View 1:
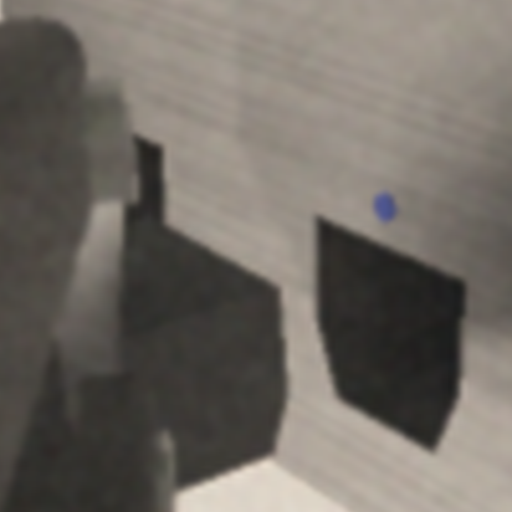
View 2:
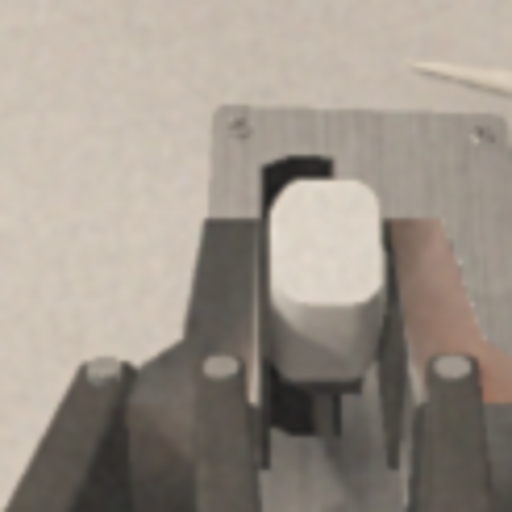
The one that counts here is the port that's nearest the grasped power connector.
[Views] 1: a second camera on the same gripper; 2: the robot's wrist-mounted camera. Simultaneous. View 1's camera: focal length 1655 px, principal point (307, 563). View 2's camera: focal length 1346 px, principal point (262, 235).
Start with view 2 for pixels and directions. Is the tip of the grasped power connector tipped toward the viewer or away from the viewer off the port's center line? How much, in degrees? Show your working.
If it were straight, the grasped power connector would be seen about 23° from end-on
It's seen about 24° from end-on
Its back end leans 24 - 23 = 1° away from the viewer, so its tip points toward the viewer
Answer: 1° toward
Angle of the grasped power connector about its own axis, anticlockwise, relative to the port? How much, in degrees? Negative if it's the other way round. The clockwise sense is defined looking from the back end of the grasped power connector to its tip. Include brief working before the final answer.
Across its tip, its midline runs from (278, 348) to (359, 348)
Matched to the port, that would run from (278, 348) to (359, 348)
So it's rolled about 0°
Answer: 0
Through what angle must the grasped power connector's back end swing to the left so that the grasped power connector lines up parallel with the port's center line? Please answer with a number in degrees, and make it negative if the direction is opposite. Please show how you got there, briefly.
Tip at (319, 348)
30 mm back along its center line: (326, 266)
If it were straight, that would be at (339, 272)
The difference has a component of 13.7 px to the left
At about 6.73 px/mm, that's 13.7 / 6.73 = 2.0 mm
Its back end leans asin(2.0 / 30) = 4° that way, so its tip points to the right
Answer: -4
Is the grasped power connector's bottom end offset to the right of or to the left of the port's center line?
right
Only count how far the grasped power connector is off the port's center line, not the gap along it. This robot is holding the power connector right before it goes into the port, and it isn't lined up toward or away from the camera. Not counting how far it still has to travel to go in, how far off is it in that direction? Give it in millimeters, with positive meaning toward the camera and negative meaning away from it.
-3.3 mm
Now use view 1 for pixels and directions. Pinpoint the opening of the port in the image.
(385, 338)
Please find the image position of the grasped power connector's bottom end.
(224, 339)
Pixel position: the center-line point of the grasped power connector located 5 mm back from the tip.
(163, 360)
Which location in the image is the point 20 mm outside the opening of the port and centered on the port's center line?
(152, 411)
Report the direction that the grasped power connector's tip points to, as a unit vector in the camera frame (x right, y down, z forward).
[0.82, -0.35, 0.45]
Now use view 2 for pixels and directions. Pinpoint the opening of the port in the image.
(299, 389)
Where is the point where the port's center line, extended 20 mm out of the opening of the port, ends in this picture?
(310, 346)
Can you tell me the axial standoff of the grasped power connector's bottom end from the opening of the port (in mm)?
12.2
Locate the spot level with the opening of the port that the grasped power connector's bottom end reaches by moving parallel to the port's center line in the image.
(312, 374)
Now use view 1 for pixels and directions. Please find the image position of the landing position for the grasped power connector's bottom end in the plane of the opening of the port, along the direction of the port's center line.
(361, 299)
